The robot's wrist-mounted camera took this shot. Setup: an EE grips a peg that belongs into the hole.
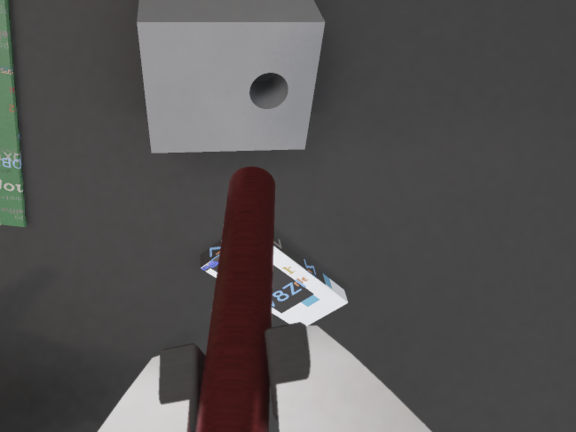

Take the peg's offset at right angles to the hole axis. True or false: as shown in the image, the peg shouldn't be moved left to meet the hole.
True

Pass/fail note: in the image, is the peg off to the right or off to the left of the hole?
Off to the left

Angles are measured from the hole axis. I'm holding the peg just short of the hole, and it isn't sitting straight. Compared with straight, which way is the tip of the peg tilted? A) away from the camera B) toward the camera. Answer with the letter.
A

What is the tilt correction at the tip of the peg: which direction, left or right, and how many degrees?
Left, 9°

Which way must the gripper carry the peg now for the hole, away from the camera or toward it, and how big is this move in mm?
Away from the camera, 2.4 mm.

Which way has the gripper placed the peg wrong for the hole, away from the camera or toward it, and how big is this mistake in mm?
Toward the camera, 2.4 mm.
